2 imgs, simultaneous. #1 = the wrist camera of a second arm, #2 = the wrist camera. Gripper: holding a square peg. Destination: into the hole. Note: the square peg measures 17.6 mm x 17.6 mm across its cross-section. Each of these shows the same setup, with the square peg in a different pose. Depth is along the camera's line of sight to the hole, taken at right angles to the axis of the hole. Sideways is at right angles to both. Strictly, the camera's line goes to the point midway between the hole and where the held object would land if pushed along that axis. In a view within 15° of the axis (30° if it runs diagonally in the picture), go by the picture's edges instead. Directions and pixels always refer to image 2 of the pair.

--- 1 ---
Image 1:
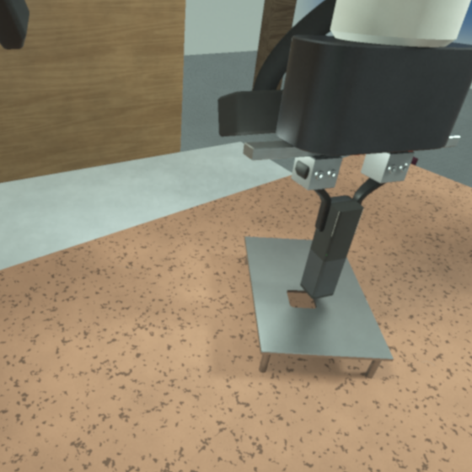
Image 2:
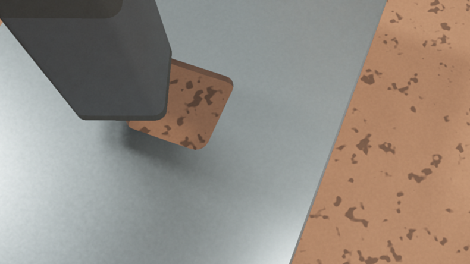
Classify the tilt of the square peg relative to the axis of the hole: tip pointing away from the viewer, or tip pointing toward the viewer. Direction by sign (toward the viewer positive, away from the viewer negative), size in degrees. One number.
-1

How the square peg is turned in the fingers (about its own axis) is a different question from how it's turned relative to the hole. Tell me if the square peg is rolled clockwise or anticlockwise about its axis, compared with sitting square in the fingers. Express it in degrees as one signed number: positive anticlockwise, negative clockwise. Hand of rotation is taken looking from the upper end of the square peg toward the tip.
0

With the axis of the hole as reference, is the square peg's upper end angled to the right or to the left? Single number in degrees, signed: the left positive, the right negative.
0

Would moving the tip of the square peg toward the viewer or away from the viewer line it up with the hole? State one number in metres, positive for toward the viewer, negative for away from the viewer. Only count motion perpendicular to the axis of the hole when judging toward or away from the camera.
0.0049

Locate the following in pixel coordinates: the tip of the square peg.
(125, 81)

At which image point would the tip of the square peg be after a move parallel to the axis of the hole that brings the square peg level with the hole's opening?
(134, 98)

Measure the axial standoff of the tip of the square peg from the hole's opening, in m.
0.0070 m

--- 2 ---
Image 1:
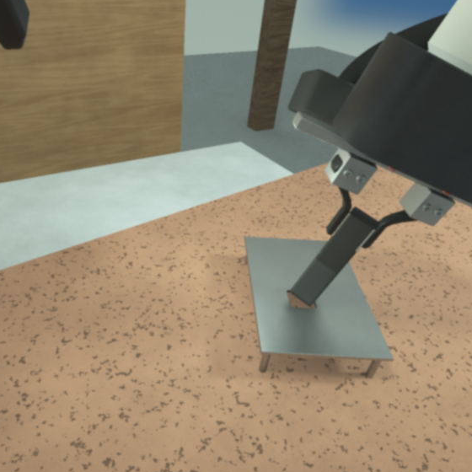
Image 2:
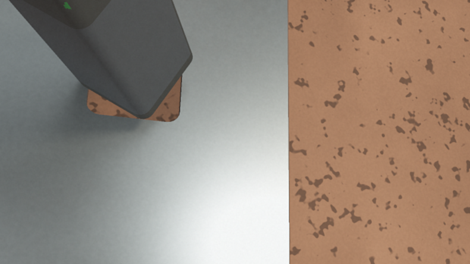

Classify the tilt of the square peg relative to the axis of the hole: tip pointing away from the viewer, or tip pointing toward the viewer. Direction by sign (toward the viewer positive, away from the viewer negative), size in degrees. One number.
0

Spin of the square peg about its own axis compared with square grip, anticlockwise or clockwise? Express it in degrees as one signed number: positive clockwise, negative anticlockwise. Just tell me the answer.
31

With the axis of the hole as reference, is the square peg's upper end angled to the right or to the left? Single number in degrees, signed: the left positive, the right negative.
19

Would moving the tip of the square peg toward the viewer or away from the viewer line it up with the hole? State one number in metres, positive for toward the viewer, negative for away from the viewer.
0.0000

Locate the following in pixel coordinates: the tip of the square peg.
(136, 67)

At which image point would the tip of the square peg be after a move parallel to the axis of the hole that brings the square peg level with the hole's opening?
(135, 76)

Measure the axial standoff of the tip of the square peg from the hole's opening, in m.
0.0042 m

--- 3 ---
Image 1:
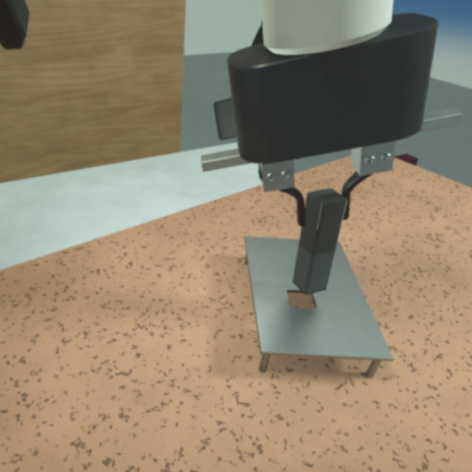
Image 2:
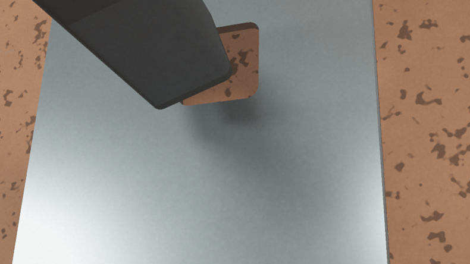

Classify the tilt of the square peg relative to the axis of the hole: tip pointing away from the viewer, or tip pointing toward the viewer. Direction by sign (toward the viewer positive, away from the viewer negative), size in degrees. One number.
-4

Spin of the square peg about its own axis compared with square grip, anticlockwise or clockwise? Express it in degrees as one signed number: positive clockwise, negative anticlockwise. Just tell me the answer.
-21

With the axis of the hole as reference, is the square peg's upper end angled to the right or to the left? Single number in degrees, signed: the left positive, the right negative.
-2

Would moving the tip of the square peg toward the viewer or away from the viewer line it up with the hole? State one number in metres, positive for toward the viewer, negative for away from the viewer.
-0.0007

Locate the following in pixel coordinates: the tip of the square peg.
(181, 58)

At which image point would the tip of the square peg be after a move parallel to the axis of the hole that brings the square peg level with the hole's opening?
(201, 80)

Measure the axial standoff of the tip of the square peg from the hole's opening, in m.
0.0097 m

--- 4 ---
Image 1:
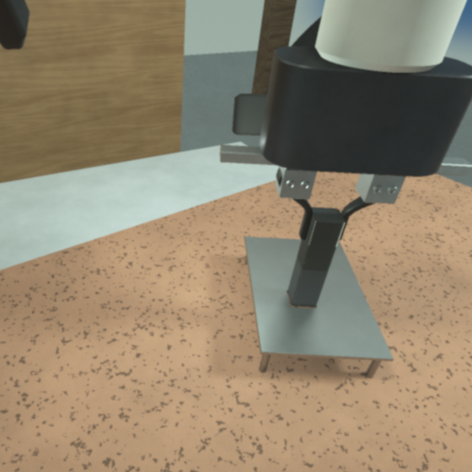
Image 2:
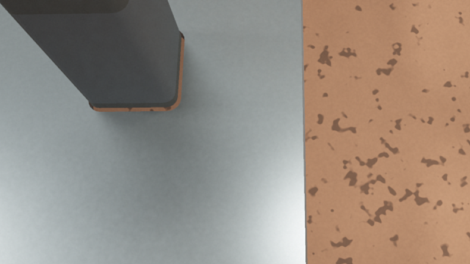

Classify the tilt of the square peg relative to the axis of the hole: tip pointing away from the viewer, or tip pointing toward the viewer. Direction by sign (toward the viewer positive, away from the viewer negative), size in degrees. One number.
0

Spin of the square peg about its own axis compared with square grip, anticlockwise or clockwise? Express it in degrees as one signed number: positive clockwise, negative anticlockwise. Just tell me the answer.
0

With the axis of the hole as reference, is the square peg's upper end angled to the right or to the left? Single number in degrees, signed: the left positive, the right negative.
0

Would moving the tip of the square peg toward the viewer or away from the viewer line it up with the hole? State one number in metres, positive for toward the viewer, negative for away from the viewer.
0.0000

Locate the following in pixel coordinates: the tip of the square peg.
(136, 67)

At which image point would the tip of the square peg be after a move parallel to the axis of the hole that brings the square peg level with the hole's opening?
(137, 69)

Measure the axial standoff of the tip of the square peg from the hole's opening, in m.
0.0007 m

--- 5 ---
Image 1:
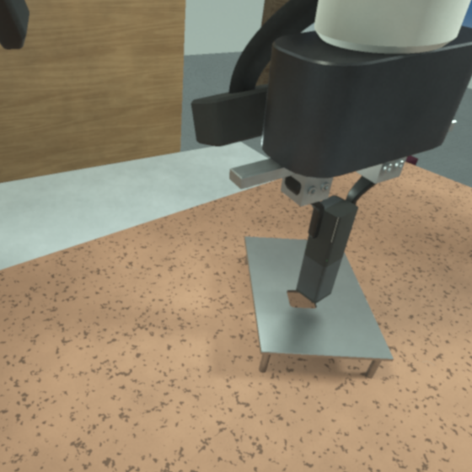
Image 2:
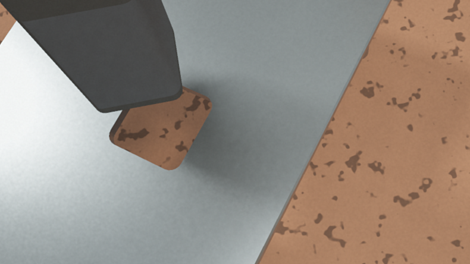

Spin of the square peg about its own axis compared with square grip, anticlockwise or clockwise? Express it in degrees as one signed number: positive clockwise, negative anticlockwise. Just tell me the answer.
-11

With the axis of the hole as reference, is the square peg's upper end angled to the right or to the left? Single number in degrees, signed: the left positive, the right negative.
-5

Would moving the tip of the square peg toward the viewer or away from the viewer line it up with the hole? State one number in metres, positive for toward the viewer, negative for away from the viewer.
0.0060

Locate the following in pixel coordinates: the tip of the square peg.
(135, 67)

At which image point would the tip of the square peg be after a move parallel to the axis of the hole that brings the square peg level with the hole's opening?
(155, 92)

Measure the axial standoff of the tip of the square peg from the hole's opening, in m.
0.0120 m
